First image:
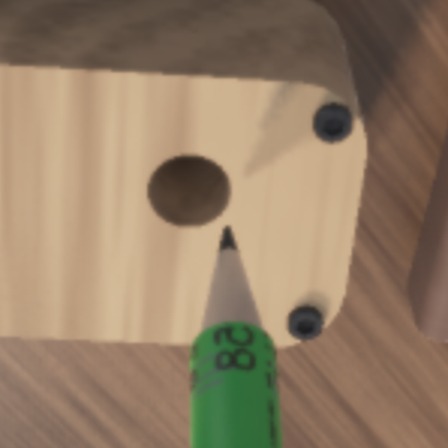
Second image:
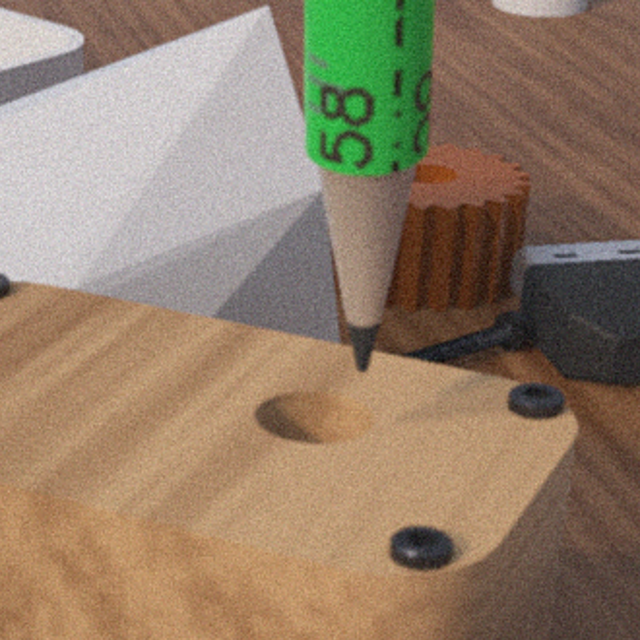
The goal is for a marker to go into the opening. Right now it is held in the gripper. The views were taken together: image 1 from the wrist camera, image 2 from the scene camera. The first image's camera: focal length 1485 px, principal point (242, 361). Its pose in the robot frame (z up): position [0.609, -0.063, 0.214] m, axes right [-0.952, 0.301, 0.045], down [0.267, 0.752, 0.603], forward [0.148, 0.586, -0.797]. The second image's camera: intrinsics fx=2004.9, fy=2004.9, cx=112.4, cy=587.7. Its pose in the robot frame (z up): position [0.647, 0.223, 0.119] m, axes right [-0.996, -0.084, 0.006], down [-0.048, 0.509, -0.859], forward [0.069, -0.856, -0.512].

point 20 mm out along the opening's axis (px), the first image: (191, 269)
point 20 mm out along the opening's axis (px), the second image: (326, 227)

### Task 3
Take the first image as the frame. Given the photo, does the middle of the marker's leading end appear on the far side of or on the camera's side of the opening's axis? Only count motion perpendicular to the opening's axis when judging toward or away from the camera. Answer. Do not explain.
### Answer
far side

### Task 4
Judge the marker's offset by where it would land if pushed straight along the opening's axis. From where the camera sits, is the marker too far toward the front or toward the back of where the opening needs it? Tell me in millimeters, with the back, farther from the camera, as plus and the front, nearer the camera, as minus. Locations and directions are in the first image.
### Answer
+2.1 mm
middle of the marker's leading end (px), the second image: (362, 369)
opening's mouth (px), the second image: (314, 417)

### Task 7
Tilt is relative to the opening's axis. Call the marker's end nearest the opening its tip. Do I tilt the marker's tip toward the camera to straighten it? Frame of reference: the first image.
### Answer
No.

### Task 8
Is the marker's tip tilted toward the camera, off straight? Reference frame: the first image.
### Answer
Yes.
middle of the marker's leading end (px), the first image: (227, 228)
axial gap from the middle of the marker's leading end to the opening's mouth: 6.9 mm
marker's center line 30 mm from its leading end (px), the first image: (234, 387)
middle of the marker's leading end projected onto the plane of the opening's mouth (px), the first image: (225, 202)
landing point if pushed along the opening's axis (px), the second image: (357, 434)
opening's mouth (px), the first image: (189, 191)
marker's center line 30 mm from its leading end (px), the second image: (368, 81)

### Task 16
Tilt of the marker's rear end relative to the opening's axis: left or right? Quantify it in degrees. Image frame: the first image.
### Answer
left, 1°
